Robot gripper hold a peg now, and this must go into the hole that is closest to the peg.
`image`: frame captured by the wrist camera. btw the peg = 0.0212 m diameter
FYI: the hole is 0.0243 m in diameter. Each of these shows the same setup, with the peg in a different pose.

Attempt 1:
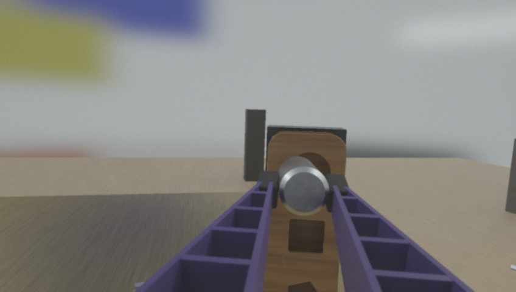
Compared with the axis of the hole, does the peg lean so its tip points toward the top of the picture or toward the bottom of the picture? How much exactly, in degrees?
3° down
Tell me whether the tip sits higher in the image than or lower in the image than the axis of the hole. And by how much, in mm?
0.3 mm lower

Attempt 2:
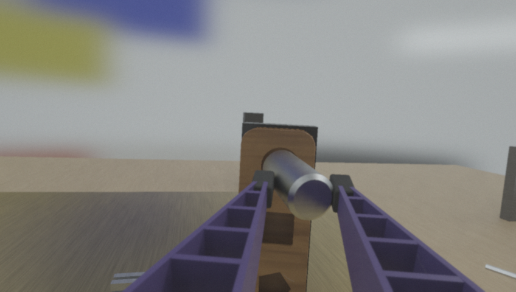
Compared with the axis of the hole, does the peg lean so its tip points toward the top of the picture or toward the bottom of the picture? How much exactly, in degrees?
6° up
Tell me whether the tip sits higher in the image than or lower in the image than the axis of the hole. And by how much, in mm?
1.9 mm higher

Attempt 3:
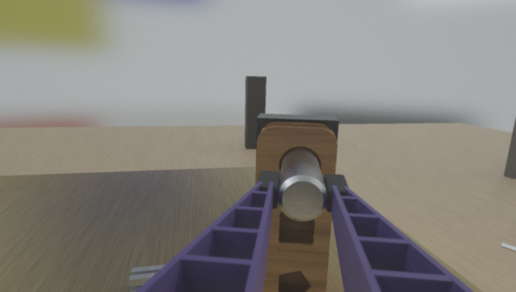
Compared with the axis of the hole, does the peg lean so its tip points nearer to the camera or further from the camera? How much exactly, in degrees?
0°
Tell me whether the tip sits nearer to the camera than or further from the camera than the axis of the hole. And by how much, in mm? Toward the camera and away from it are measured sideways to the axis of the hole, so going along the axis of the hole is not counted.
0.0 mm

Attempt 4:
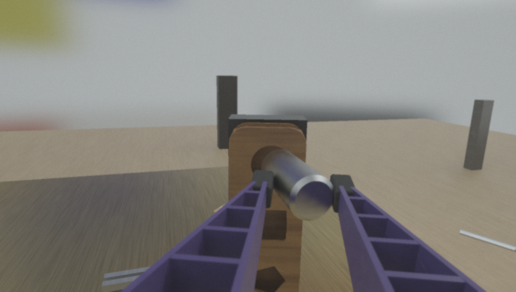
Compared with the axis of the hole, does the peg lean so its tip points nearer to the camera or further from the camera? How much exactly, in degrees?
3° nearer
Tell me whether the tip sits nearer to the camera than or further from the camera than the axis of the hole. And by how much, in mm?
1.0 mm nearer

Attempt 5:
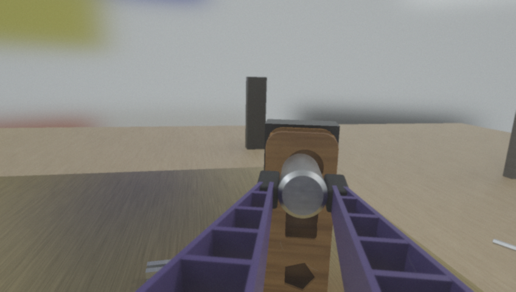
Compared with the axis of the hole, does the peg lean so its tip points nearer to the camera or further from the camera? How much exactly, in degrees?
5° further
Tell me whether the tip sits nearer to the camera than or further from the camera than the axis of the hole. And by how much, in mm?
4.0 mm nearer

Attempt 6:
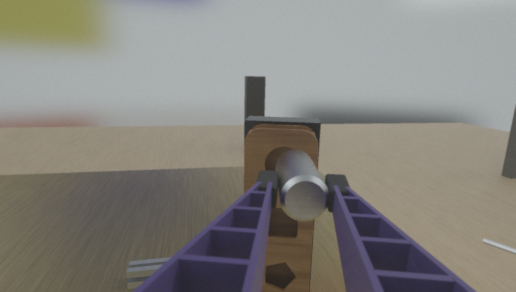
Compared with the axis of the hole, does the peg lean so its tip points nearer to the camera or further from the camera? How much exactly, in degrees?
0°
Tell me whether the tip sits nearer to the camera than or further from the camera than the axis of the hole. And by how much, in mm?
3.7 mm nearer

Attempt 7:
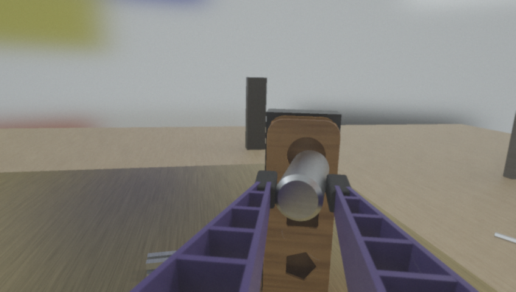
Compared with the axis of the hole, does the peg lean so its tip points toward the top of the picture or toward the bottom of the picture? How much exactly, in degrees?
0°
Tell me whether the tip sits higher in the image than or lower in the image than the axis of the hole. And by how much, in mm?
1.7 mm lower

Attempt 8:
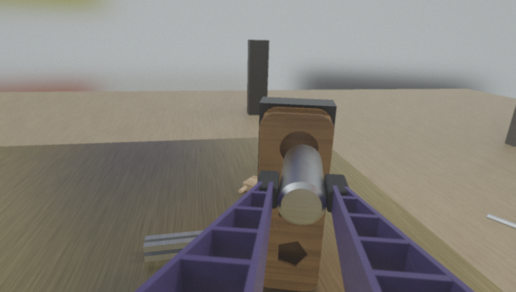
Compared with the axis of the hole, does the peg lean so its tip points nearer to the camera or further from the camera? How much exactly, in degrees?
1° nearer
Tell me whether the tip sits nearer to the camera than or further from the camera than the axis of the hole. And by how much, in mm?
0.4 mm further
